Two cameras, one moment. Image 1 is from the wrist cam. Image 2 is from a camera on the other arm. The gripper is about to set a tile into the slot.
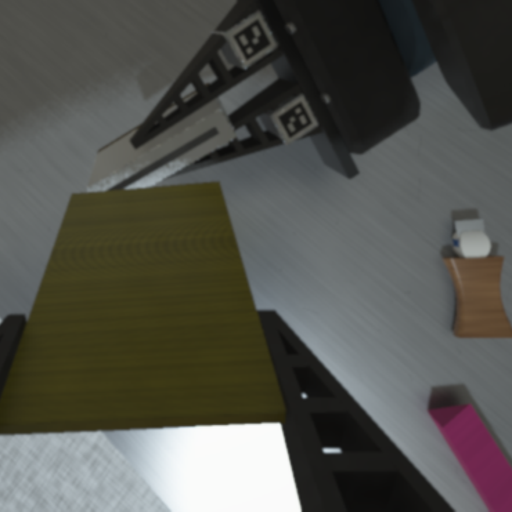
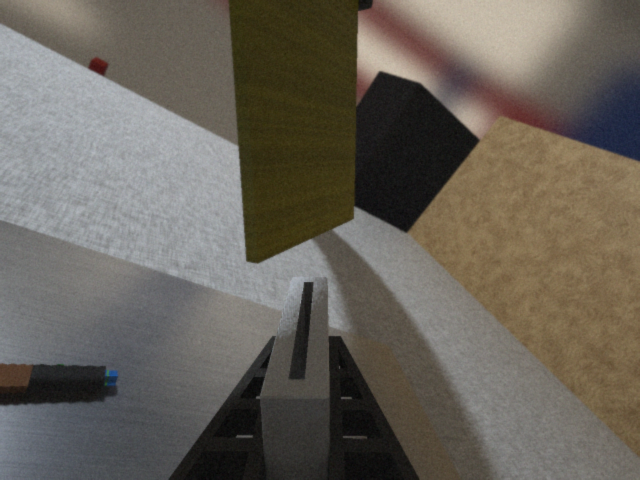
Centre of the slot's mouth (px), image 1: [159, 163]
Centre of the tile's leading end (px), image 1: [145, 191]
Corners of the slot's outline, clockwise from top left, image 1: [102, 192], [215, 126], [219, 133], [107, 198]
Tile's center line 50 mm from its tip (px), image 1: [141, 272]
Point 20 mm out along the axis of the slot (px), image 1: [159, 184]
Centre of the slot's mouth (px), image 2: [304, 317]
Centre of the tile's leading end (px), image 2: [312, 235]
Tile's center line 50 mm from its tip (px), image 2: [310, 50]
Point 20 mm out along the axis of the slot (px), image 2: [303, 255]
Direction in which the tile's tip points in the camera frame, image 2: [0.01, 0.97, 0.26]
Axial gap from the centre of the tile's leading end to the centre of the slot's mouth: 24.5 mm
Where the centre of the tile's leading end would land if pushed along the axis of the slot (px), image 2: [313, 309]
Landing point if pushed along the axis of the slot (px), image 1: [146, 164]

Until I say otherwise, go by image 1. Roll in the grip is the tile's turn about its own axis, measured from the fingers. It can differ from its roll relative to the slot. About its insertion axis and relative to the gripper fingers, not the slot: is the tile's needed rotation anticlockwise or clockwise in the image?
clockwise

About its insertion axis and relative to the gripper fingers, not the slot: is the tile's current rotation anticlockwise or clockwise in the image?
anticlockwise

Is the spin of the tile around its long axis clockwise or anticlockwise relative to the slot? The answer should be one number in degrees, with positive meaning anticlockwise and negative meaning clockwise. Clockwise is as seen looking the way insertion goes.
-27

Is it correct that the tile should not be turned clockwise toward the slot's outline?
Yes

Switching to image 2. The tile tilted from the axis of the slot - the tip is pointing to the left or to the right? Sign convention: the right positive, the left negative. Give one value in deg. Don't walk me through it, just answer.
0
